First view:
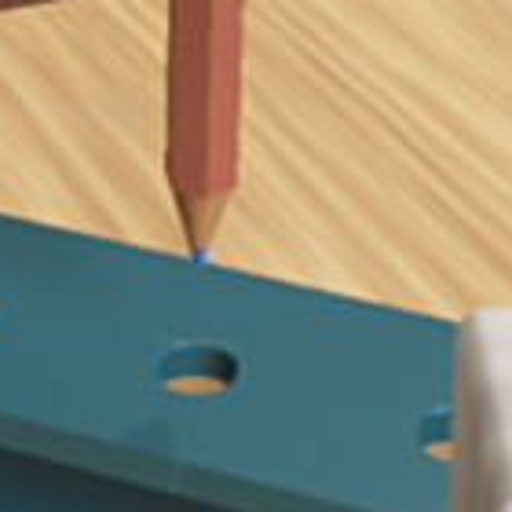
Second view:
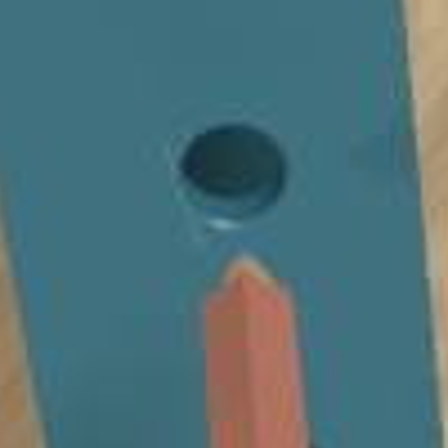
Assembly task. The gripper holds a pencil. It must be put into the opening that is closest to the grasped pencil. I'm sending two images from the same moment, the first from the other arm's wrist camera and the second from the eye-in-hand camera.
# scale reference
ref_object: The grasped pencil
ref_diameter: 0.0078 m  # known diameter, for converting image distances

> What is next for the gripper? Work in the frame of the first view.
It's lined up and straight, so guide it straight in.
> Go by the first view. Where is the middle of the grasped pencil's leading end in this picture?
x=199, y=263
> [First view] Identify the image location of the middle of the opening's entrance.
x=195, y=367
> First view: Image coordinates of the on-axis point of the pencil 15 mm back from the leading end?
x=202, y=132
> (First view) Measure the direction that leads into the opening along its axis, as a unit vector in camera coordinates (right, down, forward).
[-0.03, 0.87, 0.50]
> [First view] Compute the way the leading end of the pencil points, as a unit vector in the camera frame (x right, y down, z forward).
[-0.03, 0.88, 0.47]
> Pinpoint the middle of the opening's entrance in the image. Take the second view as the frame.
x=233, y=176
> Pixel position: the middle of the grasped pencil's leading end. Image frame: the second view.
x=243, y=254
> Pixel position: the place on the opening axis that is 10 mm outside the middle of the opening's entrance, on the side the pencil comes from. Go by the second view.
x=241, y=237
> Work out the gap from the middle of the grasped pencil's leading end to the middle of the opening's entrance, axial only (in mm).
12.9
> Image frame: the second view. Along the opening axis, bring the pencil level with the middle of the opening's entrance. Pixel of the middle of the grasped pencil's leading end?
x=233, y=174
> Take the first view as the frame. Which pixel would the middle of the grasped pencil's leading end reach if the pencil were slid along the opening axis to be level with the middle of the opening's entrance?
x=196, y=367
